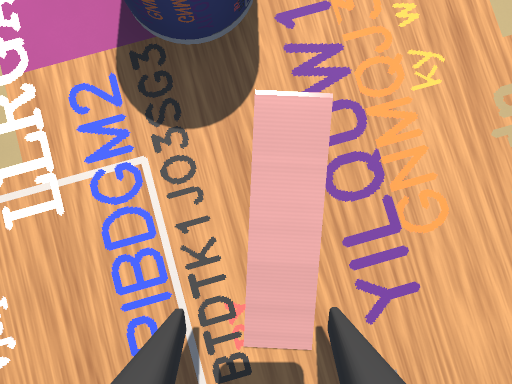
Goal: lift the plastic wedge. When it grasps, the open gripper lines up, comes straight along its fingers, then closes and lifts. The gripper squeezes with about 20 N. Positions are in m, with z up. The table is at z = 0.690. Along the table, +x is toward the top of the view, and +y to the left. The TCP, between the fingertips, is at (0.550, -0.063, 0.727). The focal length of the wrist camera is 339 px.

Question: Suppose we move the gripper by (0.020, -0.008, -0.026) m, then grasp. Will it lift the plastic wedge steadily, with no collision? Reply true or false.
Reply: true
